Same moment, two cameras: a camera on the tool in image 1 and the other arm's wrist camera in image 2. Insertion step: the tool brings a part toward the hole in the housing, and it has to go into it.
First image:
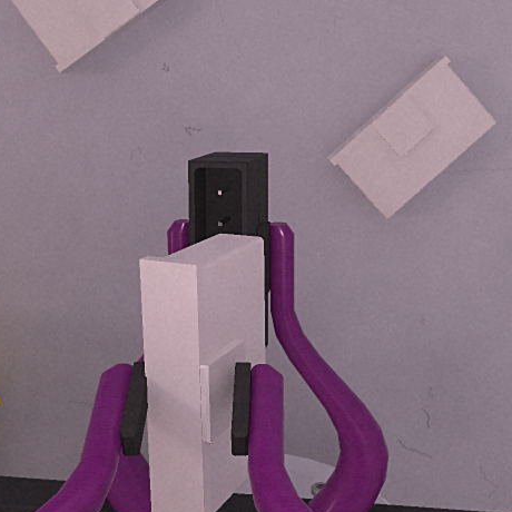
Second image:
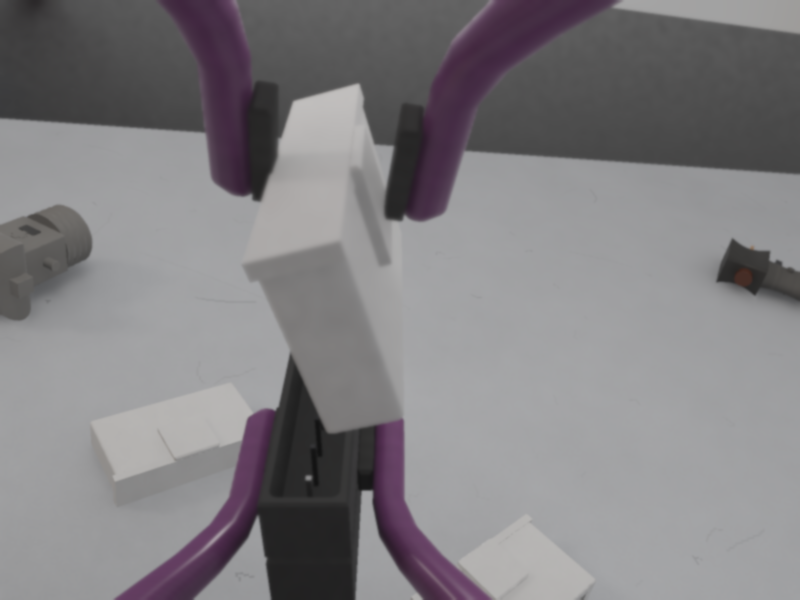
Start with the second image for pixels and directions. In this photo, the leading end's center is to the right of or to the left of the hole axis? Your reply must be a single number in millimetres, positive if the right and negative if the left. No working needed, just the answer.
7.6
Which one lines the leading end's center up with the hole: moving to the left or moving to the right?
left
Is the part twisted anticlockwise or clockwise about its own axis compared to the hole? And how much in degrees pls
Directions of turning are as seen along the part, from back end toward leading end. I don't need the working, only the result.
0°
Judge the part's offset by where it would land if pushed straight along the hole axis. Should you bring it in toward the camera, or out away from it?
Out away from it
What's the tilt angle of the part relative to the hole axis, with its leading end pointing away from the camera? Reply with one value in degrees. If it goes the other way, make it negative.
1
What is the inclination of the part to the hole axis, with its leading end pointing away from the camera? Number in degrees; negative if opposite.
1
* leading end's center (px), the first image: [242, 348]
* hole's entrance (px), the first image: [218, 272]
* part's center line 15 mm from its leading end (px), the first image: [198, 380]
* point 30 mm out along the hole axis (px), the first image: [175, 313]
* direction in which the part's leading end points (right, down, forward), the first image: [0.39, -0.21, 0.90]
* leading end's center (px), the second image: [370, 317]
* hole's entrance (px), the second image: [318, 396]
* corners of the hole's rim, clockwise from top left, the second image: [302, 322], [355, 322], [339, 497], [267, 497]
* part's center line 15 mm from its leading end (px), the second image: [333, 215]
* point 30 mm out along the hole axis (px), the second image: [304, 214]
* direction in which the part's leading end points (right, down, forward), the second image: [0.26, 0.79, 0.55]
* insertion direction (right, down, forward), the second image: [0.00, 0.85, 0.53]
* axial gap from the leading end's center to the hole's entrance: 19.7 mm
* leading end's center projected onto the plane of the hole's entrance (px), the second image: [373, 435]
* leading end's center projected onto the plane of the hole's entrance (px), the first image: [262, 317]
